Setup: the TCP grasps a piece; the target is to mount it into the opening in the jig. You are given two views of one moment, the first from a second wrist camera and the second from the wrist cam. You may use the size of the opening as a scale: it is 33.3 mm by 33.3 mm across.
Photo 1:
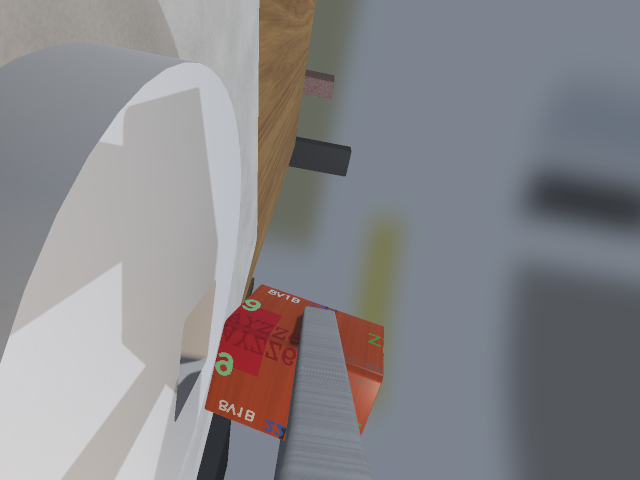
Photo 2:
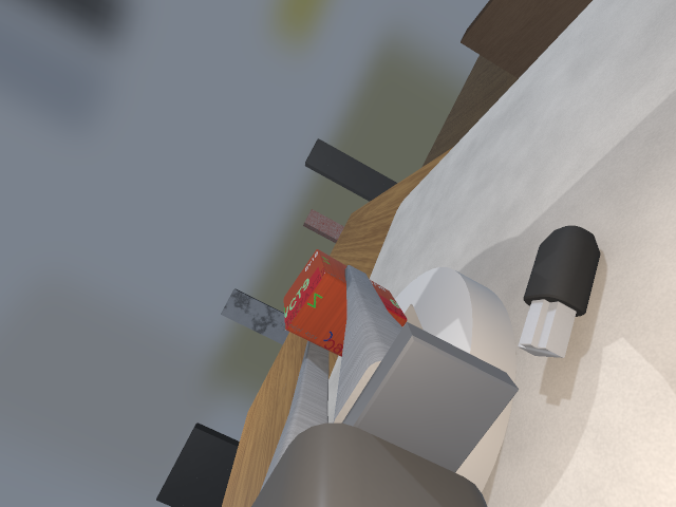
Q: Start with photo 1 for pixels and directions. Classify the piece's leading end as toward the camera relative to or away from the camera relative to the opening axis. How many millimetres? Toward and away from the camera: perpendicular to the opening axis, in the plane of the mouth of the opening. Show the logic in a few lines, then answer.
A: Photo 1: leading end at (235, 341), opening at (197, 343)
Photo 2: leading end at (379, 328), opening at (399, 342)
Let g be the gap along the axis, d the offset away from photo 1's camera, and s the offset downward in photo 1
s ≈ -2.6 mm
In photo 1 it looks 11.9 mm out along the axis: 0.98 g + 0.21 d = 11.9
In photo 2 it looks -1.7 mm across the axis (down is positive): -0.81 d - 0.58 s = -1.7
Solving: g = 11.3 mm, d = 4.0 mm
So: away, 4.0 mm
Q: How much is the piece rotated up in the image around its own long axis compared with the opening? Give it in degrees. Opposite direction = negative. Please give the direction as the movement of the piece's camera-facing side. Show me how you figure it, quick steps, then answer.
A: Across its leading end, its midline runs from (226, 380) to (246, 299)
Matched to the opening, that would run from (225, 381) to (246, 298)
So it's rolled about 1° down in the image
So: -1
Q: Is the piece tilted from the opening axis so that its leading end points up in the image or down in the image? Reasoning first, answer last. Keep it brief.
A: Leading end at (235, 341)
30 mm back along its center line: (320, 372)
If it were straight, that would be at (323, 354)
The difference has a component of 17.9 px down in the image
At about 3.16 px/mm, that's 17.9 / 3.16 = 5.7 mm
Its rear end leans asin(5.7 / 30) = 11° that way, so its leading end points up in the image
So: up
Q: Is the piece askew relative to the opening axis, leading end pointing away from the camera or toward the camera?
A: away
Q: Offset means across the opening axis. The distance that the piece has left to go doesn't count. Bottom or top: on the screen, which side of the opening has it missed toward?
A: top
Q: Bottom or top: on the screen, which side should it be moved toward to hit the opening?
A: bottom
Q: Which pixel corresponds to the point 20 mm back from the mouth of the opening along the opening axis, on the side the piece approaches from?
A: (259, 353)
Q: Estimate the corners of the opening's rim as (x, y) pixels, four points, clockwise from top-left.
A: (216, 277), (207, 359), (173, 425), (183, 321)
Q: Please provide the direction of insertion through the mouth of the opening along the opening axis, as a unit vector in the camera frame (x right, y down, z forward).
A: [-0.98, -0.17, -0.06]
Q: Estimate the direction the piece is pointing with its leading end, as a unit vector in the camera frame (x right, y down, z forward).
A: [-0.94, -0.31, 0.11]
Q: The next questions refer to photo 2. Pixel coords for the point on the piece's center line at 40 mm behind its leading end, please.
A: (313, 292)
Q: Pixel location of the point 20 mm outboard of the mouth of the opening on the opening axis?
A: (364, 324)
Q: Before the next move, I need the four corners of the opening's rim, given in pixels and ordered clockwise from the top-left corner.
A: (411, 302), (423, 331), (386, 387), (380, 351)
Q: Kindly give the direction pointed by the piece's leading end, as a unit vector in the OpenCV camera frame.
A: [0.81, 0.48, 0.32]
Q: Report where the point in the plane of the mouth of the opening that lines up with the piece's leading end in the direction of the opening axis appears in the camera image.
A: (398, 338)
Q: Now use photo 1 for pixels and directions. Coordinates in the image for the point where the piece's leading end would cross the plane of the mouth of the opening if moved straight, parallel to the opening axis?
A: (202, 336)
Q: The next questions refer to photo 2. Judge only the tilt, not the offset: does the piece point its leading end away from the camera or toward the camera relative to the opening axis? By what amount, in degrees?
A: away, 13°
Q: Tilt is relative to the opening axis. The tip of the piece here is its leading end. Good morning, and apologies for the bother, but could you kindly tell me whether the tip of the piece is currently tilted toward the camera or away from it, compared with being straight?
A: Away
